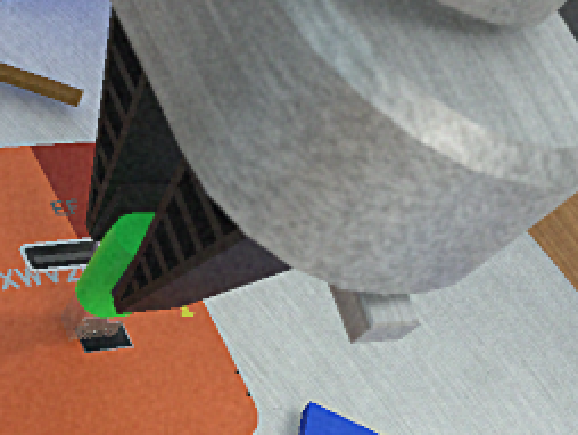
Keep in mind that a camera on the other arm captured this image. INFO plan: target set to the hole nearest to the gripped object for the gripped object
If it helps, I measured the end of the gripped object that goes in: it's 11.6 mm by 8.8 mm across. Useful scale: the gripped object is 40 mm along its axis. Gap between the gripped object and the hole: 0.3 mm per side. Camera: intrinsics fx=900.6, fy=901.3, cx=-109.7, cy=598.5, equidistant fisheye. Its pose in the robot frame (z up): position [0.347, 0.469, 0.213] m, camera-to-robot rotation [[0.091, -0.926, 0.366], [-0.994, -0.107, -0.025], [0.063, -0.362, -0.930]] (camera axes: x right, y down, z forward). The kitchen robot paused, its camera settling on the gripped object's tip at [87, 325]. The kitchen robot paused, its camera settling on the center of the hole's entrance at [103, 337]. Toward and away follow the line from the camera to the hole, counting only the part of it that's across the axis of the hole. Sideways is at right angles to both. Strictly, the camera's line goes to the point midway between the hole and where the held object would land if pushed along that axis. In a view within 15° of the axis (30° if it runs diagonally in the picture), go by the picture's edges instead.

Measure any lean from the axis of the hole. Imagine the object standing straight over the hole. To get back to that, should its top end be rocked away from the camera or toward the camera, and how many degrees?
Away from the camera, 9 degrees.
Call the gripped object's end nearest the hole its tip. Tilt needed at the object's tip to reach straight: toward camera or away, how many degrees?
Toward, 9°
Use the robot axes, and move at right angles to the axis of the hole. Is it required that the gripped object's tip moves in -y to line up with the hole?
Yes
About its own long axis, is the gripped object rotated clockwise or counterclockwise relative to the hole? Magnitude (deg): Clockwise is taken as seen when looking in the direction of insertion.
Clockwise, 1°
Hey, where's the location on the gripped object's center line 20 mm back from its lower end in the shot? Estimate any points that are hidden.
[115, 283]
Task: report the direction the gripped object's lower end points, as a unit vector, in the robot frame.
[0.19, 0.07, -0.98]
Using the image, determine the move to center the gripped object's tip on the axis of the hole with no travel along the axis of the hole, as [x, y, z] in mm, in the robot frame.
[-0.8, -4.6, 0.0]
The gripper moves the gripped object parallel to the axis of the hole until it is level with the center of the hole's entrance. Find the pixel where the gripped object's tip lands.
[84, 331]
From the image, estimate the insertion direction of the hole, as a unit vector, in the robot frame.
[0.00, 0.00, -1.00]
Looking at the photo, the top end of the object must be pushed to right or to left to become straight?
left
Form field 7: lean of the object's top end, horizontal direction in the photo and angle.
Right, 7°
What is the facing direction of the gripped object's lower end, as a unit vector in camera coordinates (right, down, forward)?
[-0.11, 0.17, 0.98]
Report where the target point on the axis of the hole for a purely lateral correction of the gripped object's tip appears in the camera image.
[106, 331]
